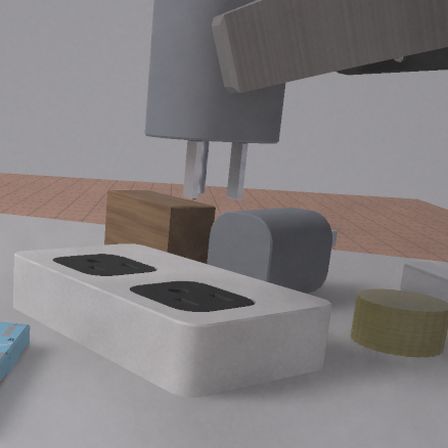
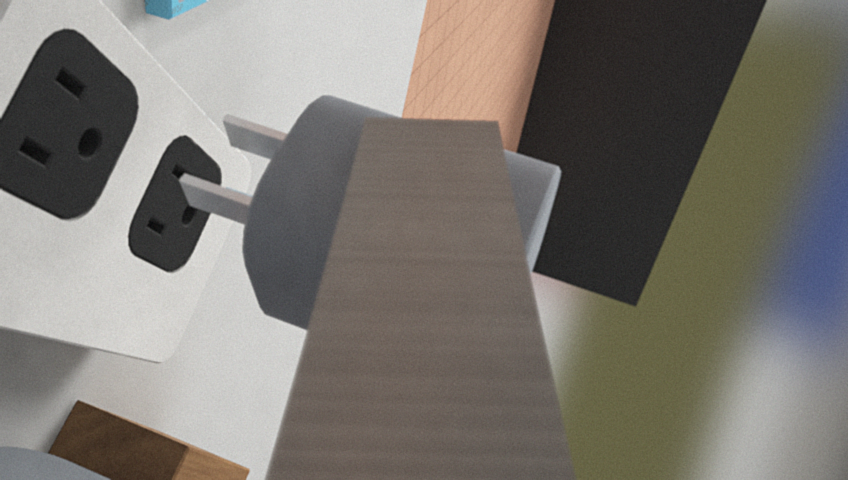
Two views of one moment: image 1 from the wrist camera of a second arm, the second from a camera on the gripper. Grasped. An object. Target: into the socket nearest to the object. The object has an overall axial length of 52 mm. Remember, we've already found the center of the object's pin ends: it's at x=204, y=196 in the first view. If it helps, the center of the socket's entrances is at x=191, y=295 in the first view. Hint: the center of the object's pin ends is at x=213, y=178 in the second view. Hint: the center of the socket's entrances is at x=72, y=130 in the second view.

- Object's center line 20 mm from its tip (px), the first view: x=211, y=120
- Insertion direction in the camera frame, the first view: [-0.05, 0.96, 0.27]
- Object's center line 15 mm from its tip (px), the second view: x=297, y=207
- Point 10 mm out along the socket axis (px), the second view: x=122, y=147
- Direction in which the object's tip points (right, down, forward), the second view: [-0.93, -0.32, 0.18]
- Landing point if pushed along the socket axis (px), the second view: x=67, y=128
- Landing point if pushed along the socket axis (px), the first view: x=194, y=296
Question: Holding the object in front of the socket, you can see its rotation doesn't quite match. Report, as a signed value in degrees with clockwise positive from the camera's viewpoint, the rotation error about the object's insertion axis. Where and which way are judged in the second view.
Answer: +18.7 degrees
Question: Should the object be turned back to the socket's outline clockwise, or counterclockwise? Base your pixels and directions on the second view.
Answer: counterclockwise
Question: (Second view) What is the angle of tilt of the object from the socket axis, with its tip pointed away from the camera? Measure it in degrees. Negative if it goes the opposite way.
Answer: -0.5
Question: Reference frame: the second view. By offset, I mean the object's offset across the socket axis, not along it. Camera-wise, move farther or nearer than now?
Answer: Farther
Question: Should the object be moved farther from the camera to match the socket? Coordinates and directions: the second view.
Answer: Yes
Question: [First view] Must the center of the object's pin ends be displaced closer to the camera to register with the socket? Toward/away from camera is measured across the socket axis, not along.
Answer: No
